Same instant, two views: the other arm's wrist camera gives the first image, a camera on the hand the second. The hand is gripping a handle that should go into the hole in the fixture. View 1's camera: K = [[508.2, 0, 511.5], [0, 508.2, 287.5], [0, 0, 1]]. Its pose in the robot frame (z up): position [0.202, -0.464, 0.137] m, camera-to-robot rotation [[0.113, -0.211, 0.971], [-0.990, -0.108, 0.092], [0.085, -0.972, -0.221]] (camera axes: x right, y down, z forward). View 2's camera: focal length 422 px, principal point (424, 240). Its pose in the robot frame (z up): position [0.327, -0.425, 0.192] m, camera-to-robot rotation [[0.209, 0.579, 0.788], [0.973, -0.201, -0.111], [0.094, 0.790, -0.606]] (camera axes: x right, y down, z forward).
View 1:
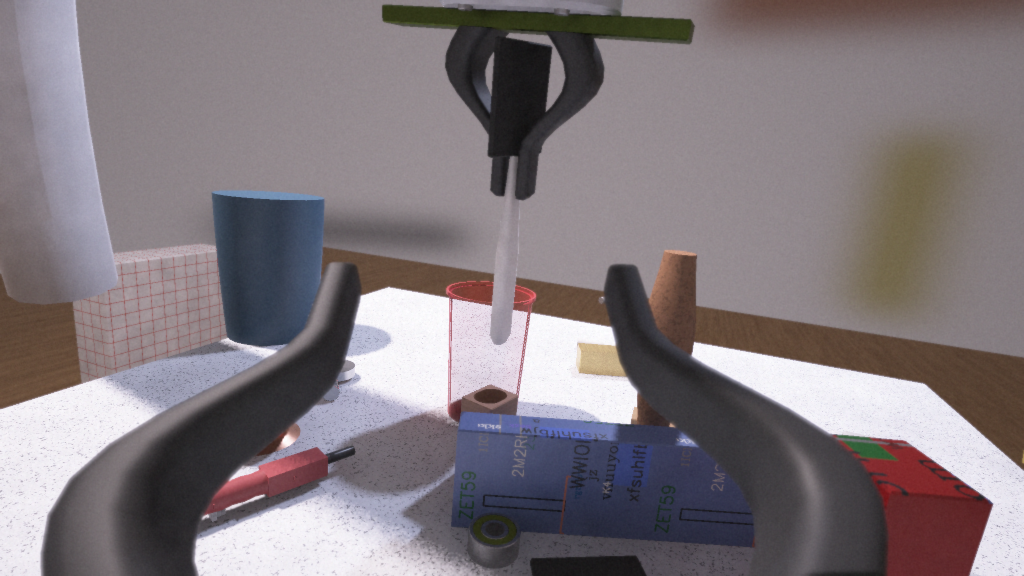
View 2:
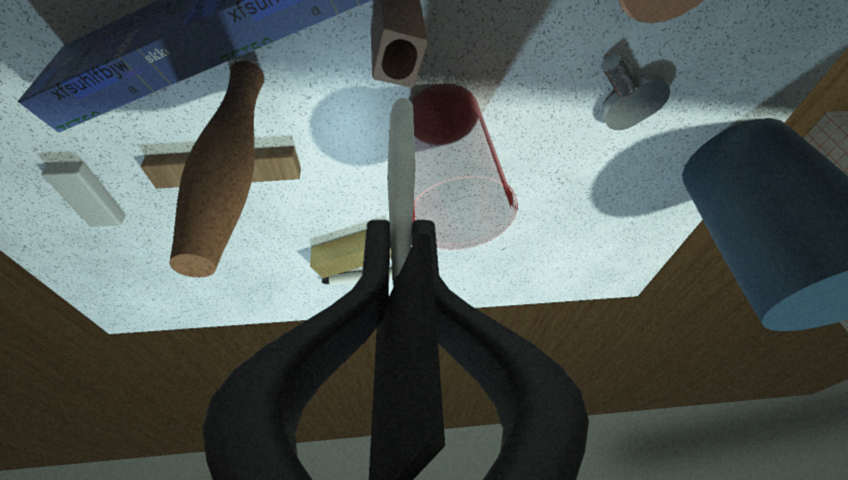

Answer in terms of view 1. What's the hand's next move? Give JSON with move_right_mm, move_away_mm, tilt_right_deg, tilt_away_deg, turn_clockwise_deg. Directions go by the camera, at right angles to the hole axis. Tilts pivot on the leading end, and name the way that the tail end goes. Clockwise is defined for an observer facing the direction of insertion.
{"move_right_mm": -2.1, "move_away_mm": -3.1, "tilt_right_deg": 0, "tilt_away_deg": 10, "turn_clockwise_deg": -3}

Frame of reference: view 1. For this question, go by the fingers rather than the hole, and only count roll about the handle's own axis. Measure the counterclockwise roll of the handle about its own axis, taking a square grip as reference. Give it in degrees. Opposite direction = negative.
-17
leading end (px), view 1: (499, 342)
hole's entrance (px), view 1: (490, 395)
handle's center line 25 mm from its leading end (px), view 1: (504, 290)
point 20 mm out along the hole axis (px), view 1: (493, 354)
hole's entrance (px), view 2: (399, 60)
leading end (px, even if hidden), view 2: (401, 107)
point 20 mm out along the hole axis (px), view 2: (402, 90)
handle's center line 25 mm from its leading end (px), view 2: (401, 143)
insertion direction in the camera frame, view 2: [-0.09, -0.79, 0.61]
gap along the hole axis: 24.9 mm
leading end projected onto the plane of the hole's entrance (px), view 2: (397, 69)
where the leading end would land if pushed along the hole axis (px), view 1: (495, 393)
